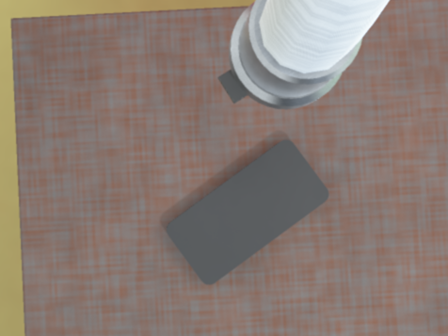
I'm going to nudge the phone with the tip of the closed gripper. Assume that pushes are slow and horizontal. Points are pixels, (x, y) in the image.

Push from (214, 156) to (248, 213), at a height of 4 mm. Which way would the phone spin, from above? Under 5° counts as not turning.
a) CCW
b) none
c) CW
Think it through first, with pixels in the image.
In the image, it goes mostly down.
The center of mass is at (247, 211).
The push's line passes through the center of mass.
Pushing down, through the center of mass, slides it with almost no turn.
Answer: b
